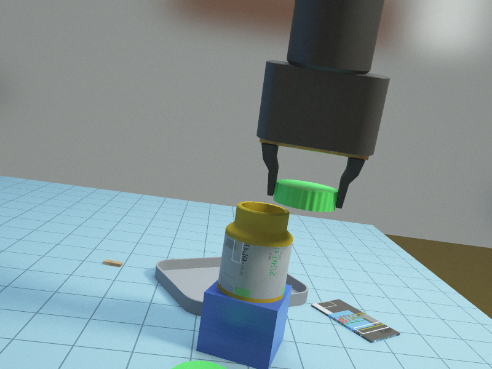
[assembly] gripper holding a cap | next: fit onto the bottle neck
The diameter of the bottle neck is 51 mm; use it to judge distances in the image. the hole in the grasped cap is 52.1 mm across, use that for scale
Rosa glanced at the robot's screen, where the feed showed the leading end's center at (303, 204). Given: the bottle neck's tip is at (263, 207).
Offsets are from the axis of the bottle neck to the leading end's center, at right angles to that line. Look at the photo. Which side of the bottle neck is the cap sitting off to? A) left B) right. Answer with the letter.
B
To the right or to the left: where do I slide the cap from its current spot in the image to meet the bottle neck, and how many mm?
To the left, 36.5 mm
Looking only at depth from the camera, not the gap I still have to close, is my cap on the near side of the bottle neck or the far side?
It's on the near side.
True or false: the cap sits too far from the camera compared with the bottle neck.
False
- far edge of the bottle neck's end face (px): (265, 203)
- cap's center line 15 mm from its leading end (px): (306, 187)
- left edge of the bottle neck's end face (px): (238, 203)
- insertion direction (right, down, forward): [-0.15, 0.98, 0.16]
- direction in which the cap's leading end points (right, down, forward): [-0.15, 0.98, 0.16]
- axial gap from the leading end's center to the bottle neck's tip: 12.9 mm
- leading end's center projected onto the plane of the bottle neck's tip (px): (301, 217)
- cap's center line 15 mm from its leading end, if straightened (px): (306, 187)
